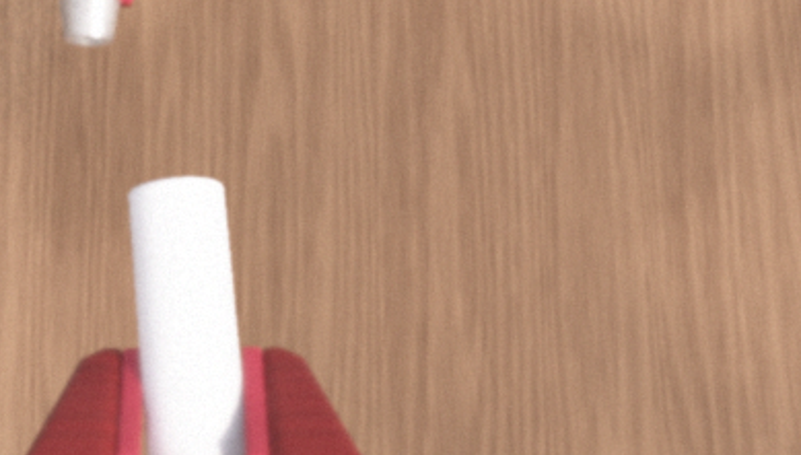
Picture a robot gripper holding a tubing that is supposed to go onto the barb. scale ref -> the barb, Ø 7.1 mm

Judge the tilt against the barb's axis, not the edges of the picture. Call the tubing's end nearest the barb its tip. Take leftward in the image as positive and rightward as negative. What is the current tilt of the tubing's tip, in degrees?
4°
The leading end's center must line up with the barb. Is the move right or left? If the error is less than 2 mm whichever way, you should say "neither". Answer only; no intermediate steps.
left
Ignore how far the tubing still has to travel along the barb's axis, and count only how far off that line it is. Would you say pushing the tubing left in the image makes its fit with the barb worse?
No
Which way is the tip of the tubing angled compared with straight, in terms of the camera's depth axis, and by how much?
Away from the camera, 7°
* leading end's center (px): (175, 189)
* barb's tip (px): (88, 40)
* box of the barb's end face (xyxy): [64, 35, 113, 46]
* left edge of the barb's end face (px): (64, 40)
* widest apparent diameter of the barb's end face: 48 px
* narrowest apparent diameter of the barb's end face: 11 px
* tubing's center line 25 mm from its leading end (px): (194, 419)
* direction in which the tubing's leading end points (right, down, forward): [-0.09, -0.94, 0.32]
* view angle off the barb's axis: 77°
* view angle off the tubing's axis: 76°
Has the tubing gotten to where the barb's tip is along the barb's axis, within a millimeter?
no
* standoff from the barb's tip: 16.9 mm
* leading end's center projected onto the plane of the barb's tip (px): (175, 40)
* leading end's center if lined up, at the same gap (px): (87, 189)
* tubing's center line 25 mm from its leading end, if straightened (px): (176, 421)
